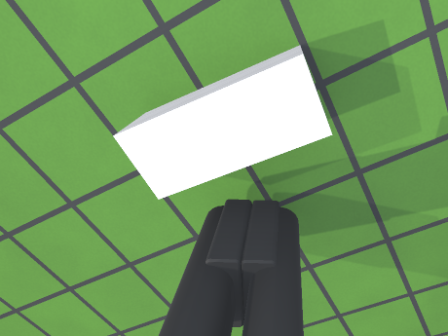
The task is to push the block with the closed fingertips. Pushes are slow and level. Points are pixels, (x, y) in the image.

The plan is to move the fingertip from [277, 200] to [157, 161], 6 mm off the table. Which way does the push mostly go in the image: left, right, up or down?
left

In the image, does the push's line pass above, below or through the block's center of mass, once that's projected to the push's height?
Below it

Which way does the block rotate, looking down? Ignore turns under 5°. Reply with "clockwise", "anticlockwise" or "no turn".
clockwise
